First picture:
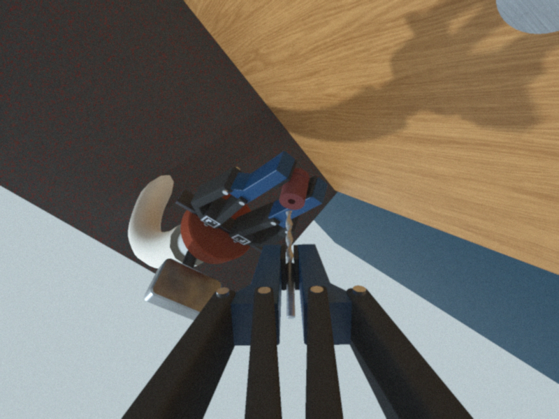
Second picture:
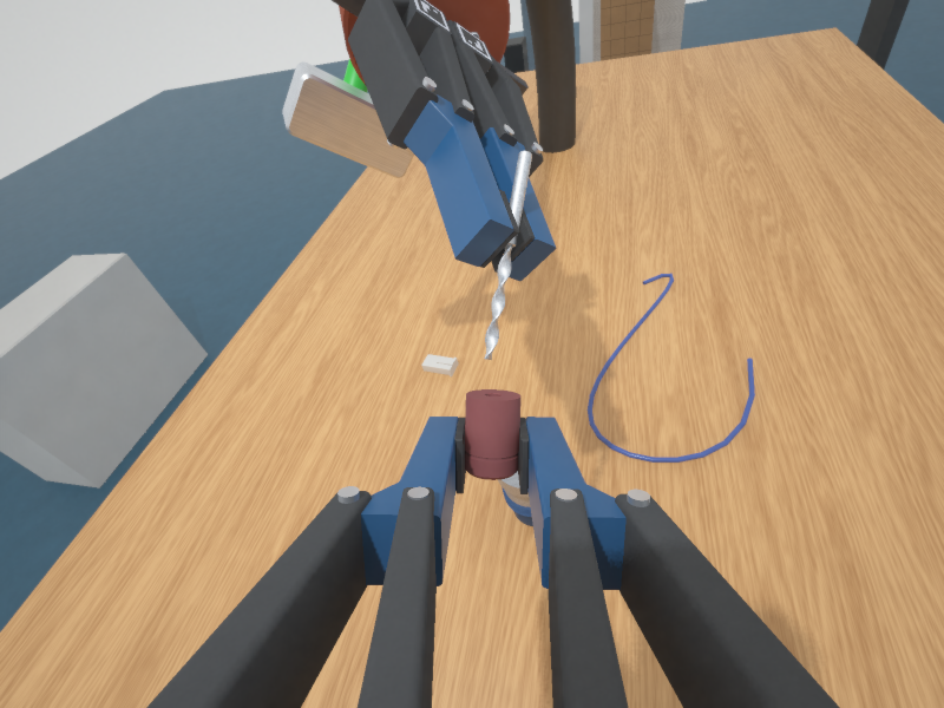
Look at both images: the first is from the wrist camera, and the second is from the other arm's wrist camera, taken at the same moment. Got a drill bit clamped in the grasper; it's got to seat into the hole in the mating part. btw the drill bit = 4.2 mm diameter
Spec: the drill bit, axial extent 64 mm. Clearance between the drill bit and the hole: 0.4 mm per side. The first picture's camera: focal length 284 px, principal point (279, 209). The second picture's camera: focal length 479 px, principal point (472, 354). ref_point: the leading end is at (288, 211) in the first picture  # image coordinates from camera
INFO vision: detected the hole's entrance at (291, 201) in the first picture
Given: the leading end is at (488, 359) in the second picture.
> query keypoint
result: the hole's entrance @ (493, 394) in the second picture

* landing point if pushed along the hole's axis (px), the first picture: (291, 198)
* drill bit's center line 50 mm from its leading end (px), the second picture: (517, 198)
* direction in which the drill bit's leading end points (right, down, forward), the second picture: [-0.18, 0.98, 0.00]

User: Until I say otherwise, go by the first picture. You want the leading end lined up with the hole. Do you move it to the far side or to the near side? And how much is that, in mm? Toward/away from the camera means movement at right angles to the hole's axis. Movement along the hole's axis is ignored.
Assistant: far side, 3.1 mm

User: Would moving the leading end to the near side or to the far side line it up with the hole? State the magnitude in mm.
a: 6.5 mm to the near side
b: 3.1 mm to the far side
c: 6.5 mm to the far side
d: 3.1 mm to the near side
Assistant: b
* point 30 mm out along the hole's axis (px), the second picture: (496, 295)
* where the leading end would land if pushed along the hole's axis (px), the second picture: (487, 392)

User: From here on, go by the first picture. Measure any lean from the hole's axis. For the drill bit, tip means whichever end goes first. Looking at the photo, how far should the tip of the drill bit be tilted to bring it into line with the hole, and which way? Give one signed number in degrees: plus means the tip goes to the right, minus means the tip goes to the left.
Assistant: 11.2°

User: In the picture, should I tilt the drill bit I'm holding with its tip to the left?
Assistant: No

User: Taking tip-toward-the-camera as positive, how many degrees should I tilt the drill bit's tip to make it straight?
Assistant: 1.7 degrees
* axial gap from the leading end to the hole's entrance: 10.4 mm
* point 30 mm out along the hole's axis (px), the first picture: (282, 240)
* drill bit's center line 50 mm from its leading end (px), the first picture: (290, 289)
